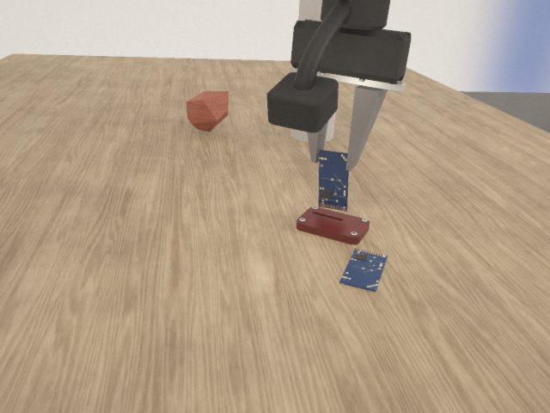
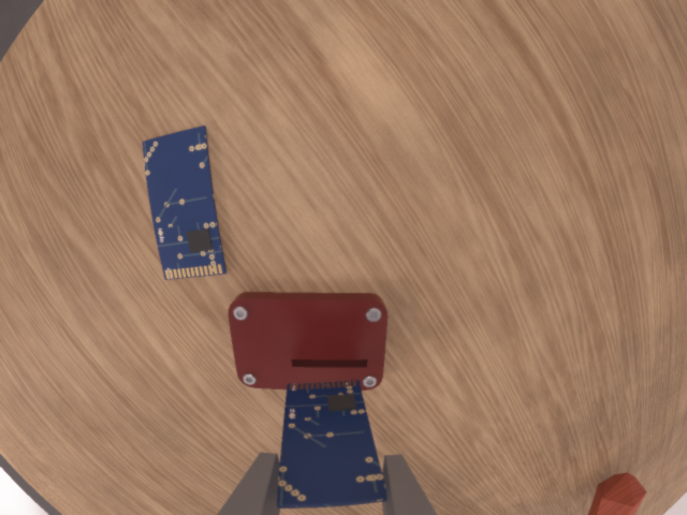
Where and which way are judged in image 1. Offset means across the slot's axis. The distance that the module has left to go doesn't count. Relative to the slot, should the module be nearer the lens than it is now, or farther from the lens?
Nearer
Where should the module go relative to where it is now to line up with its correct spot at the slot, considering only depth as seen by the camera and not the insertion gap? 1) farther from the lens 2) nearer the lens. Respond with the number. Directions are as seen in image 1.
2
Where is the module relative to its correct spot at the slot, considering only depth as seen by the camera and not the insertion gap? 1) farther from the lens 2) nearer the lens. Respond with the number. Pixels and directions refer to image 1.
1
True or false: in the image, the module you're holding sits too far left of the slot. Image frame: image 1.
False
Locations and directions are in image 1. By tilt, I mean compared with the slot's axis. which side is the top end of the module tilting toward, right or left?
left
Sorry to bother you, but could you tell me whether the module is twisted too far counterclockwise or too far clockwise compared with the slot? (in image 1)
Counterclockwise
